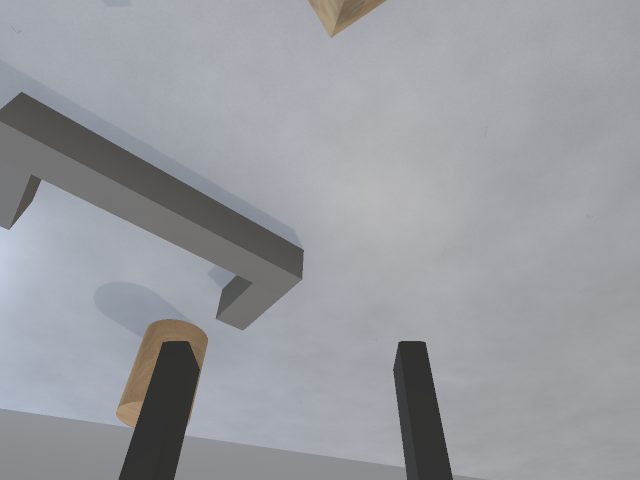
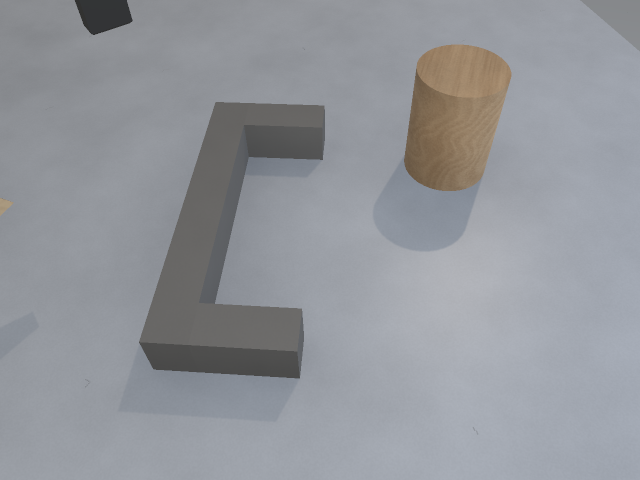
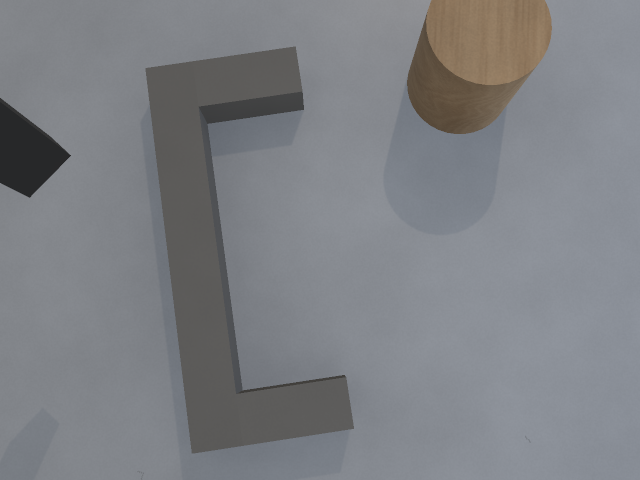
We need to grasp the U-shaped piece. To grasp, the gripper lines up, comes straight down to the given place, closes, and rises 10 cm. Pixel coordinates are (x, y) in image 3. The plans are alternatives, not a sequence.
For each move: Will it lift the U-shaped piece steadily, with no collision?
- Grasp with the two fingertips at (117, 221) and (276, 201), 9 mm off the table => Yes
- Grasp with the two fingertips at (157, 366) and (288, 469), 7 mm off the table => No
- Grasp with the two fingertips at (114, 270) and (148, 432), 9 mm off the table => No
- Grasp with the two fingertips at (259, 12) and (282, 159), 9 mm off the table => Yes
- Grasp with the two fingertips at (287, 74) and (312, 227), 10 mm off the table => No
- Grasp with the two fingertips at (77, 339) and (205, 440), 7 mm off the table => No
